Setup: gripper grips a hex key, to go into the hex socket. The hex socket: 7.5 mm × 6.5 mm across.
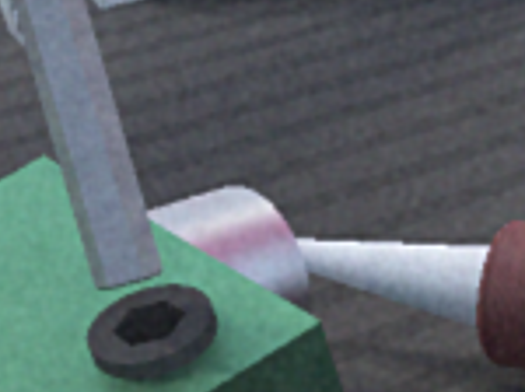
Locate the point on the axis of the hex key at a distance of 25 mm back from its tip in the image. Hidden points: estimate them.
x=58, y=35

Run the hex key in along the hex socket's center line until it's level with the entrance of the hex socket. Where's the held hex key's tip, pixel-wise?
x=142, y=317

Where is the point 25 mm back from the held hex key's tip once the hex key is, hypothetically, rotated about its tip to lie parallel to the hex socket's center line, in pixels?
x=49, y=61

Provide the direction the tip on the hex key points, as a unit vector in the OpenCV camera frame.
[0.27, 0.96, -0.12]

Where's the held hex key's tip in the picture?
x=130, y=283

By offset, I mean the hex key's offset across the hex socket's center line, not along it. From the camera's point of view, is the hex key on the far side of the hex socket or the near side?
The far side

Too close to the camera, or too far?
Too far.

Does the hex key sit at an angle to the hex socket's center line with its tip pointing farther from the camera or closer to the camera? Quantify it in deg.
closer, 27°

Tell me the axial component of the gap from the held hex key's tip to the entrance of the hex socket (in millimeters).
4 mm

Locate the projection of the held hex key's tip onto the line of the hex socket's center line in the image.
x=136, y=288

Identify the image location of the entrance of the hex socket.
x=149, y=322
